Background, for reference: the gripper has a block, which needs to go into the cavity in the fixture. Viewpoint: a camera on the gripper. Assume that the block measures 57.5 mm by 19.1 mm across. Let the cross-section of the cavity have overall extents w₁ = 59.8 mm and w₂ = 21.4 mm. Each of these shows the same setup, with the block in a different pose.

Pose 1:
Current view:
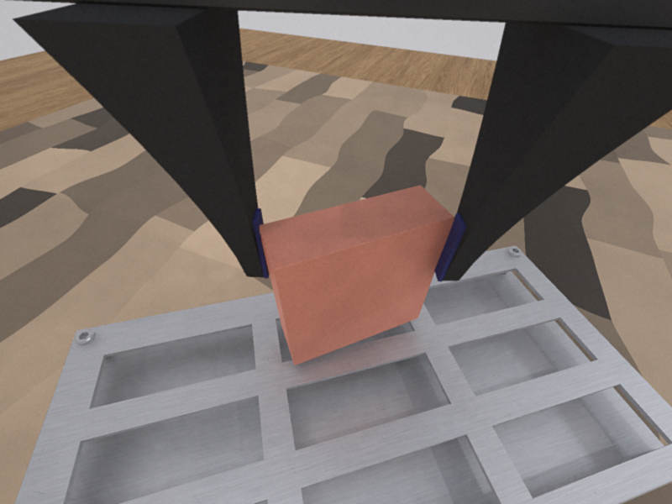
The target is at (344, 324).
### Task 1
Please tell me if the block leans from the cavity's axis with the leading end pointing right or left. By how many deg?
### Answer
1° right
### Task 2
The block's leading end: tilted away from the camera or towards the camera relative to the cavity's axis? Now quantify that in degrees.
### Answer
0°
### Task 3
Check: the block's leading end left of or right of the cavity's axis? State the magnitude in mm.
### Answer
3 mm right

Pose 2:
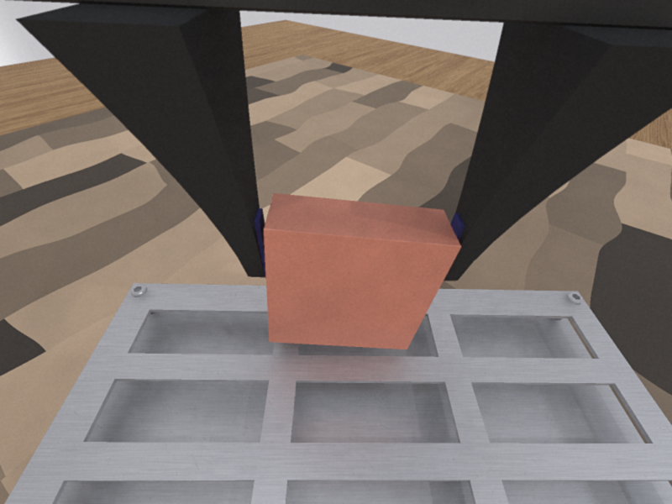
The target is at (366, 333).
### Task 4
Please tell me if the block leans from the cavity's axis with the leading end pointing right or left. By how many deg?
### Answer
4° left
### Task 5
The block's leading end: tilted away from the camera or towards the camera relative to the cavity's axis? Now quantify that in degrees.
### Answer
4° towards
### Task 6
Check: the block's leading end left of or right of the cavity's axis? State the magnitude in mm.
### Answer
13 mm left

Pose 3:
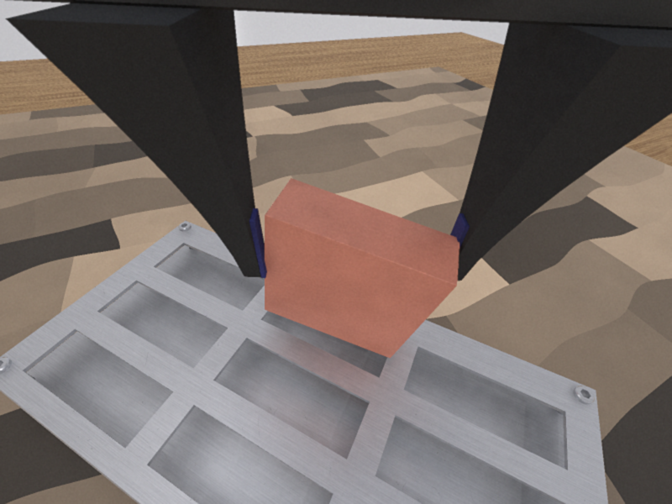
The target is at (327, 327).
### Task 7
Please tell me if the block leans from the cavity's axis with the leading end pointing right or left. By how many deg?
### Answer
8° left
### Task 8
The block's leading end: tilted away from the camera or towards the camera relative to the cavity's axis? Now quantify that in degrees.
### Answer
6° away
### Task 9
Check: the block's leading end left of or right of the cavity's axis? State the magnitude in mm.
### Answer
2 mm right

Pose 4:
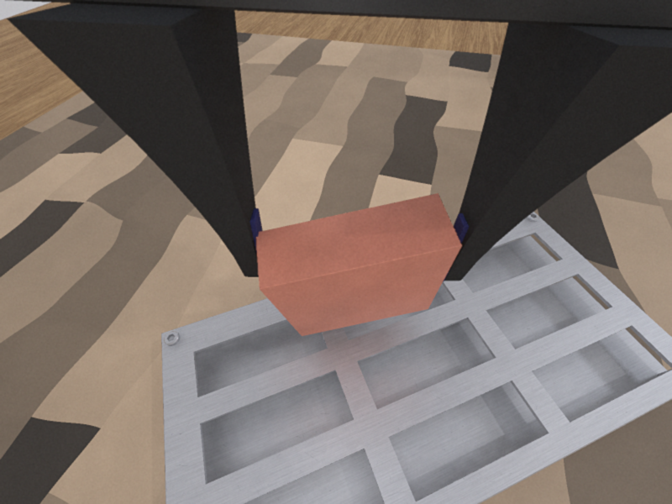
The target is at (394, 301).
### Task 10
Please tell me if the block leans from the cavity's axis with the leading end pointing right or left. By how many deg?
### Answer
2° right
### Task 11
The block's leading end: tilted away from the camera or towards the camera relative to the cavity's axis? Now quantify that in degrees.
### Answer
10° away
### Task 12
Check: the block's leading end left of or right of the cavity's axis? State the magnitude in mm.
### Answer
16 mm left

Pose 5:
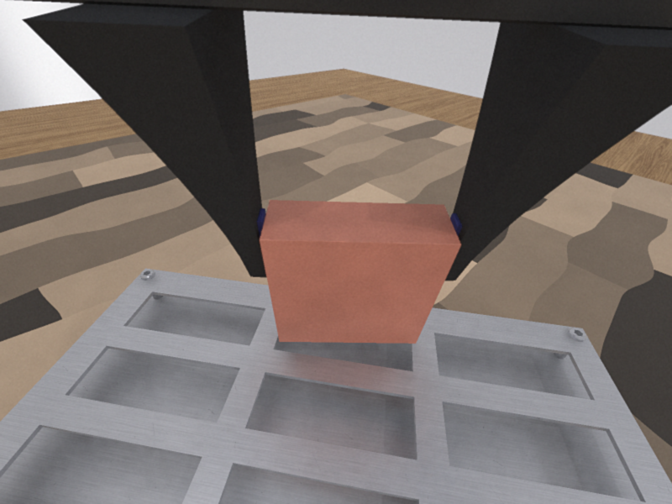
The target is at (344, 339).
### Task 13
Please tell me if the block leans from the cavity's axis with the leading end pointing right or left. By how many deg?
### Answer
1° left
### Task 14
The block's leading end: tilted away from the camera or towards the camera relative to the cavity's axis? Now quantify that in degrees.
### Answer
6° away
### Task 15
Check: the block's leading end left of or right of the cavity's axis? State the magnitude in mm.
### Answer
0 mm

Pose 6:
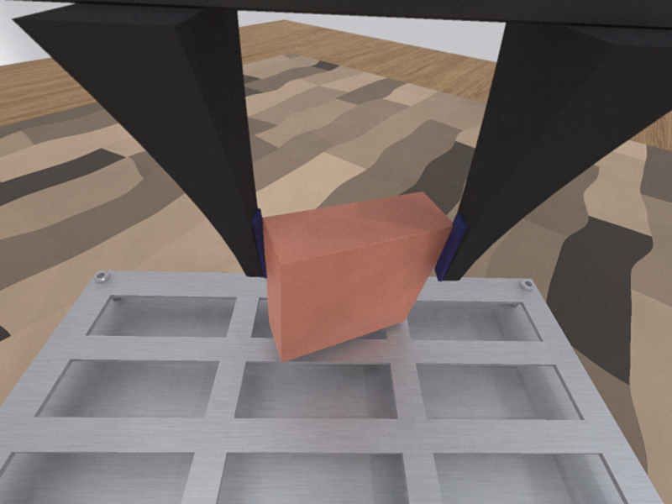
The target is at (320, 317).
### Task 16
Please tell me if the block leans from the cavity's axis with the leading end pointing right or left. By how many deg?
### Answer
5° left
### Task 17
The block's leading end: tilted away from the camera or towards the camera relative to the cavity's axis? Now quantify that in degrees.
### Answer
1° away
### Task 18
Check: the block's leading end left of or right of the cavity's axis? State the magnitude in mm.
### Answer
9 mm right

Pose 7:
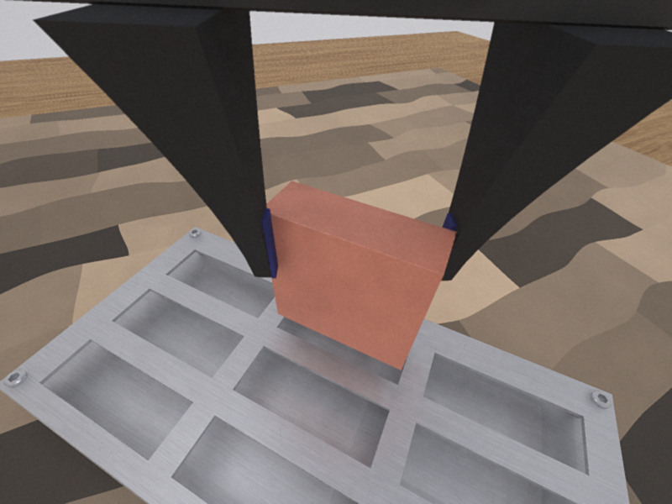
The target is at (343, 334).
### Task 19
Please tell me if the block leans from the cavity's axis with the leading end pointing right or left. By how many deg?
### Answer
0°
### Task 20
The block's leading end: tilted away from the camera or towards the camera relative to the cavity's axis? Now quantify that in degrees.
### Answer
0°
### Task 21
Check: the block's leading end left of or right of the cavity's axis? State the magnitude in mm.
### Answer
0 mm
